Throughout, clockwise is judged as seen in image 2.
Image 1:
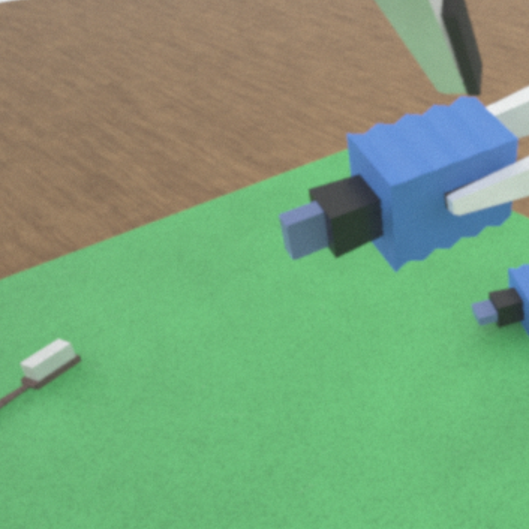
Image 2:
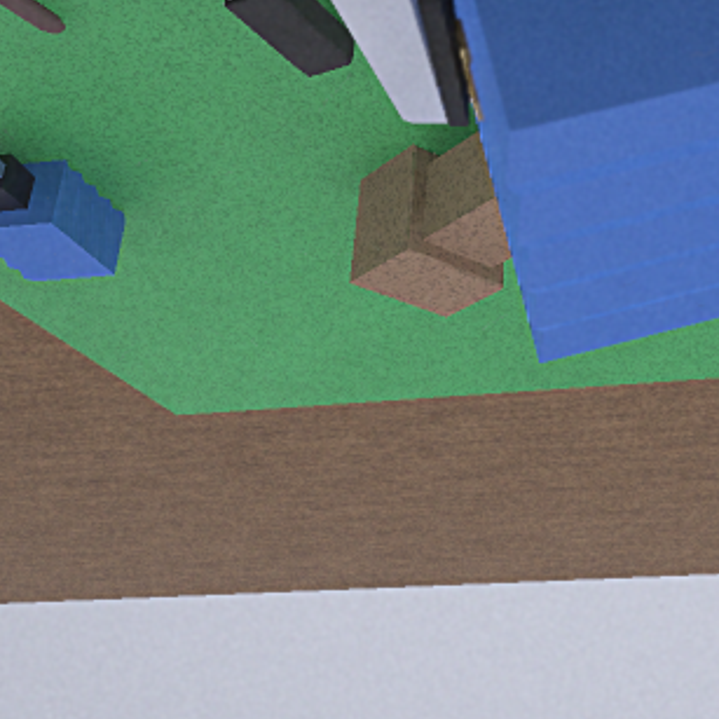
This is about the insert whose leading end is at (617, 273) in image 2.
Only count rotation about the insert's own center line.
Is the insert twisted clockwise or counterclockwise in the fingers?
counterclockwise

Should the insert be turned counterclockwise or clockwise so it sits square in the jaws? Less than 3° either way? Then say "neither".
clockwise
